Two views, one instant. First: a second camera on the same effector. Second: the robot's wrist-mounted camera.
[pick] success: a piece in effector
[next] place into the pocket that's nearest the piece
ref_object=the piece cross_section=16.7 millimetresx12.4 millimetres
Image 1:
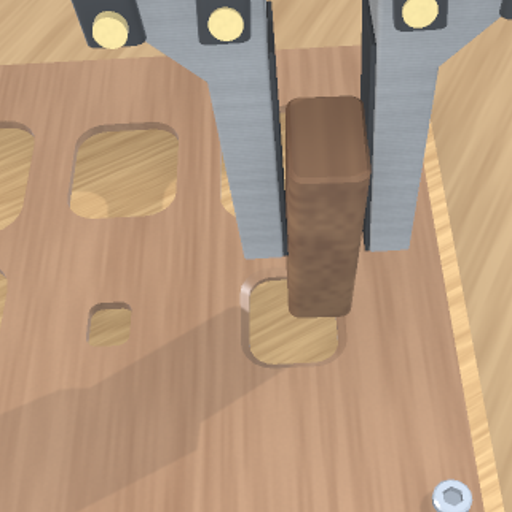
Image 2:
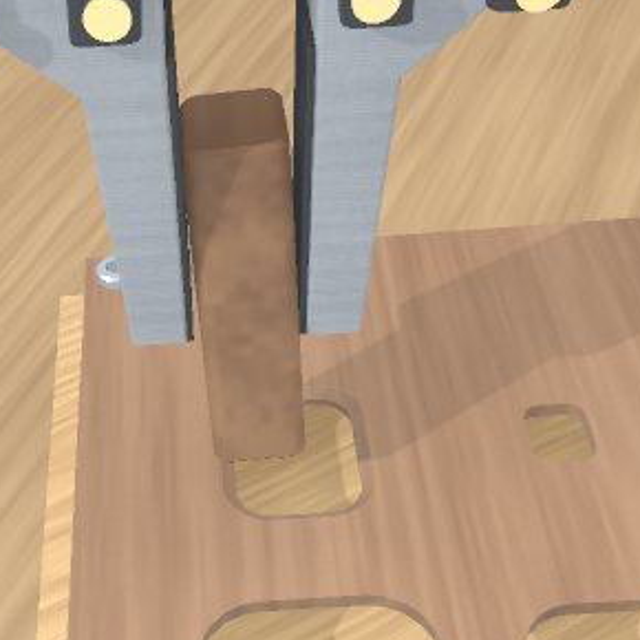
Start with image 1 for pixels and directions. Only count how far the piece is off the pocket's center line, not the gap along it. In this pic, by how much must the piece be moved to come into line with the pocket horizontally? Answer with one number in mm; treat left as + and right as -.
+5 mm
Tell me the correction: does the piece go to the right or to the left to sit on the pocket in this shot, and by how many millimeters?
To the left, 5 millimeters
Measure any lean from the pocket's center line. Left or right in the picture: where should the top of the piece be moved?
Left
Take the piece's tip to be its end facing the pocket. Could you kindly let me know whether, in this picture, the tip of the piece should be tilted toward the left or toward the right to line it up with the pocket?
The tip should be tilted toward the right.
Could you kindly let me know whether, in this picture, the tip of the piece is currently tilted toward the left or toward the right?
The tip is tilted toward the left.
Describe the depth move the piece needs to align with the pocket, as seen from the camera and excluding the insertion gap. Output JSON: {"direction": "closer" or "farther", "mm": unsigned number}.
{"direction": "closer", "mm": 2}
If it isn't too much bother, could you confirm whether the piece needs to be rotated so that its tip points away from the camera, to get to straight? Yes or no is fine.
No
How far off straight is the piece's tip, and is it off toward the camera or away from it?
8°, away from the camera
